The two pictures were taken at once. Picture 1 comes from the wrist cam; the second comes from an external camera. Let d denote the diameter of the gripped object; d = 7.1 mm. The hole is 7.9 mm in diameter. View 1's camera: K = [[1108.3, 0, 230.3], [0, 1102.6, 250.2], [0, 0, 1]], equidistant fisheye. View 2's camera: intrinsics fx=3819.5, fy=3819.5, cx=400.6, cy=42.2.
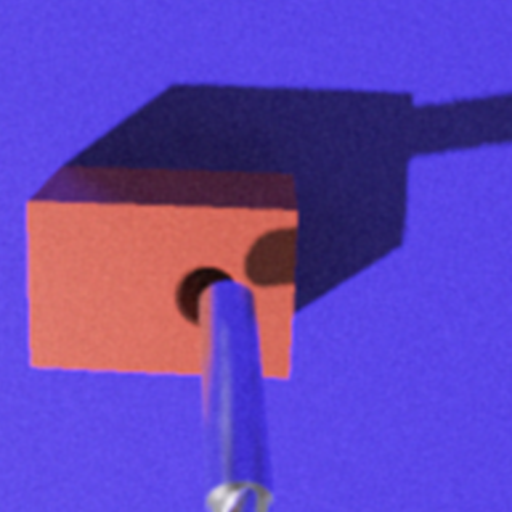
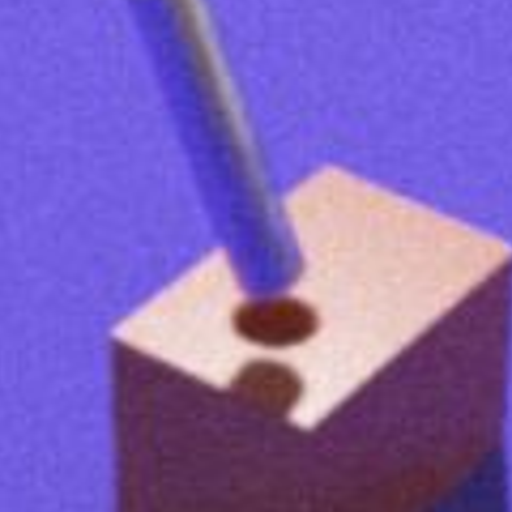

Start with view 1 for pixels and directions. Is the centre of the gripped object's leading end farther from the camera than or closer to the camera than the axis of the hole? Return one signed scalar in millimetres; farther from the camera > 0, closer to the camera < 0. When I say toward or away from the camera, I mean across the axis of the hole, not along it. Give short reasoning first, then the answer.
View 1: leading end at (227, 300), hole at (208, 296)
View 2: leading end at (274, 284), hole at (275, 320)
Let g be the gap along the axis, d the offset away from view 1's camera, and s the offset to the right in view 1
s ≈ 2.4 mm
In view 1 it looks 0.1 mm out along the axis: 0.31 g + 0.95 d - 0.03 s = 0.1
In view 2 it looks 3.4 mm out along the axis: 0.79 g + 0.4 d - 0.46 s = 3.4
Solving: g = 6.7 mm, d = -2.0 mm
=> -2.0
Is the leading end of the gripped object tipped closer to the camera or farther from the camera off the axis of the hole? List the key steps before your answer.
Leading end at (227, 300)
30 mm back along its center line: (238, 478)
If it were straight, that would be at (218, 392)
The difference has a component of 91.6 px farther from the camera
At about 8.85 px/mm, that's 91.6 / 8.85 = 10.4 mm
Its rear end leans asin(10.4 / 30) = 20° that way, so its leading end points closer to the camera
=> closer
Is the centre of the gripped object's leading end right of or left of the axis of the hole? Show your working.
Leading end at (227, 300), hole at (208, 296)
Gap along the axis ≈ 6.7 mm
Pushed straight in, it lands at (229, 284)
Its miss has a component of 18.7 px right
Scale that way ≈ 7.65 px/mm
Offset = 18.7 / 7.65 = 2.4 mm
=> right
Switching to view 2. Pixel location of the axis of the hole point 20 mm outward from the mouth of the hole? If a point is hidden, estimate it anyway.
(278, 149)
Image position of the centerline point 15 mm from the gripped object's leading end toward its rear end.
(223, 148)
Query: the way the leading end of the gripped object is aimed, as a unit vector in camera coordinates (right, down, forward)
[0.30, 0.87, 0.40]
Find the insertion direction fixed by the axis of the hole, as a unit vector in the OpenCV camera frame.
[-0.03, 0.84, 0.55]
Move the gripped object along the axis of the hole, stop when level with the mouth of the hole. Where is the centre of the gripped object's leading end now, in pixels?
(273, 340)
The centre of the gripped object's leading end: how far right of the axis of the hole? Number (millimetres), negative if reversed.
-0.1
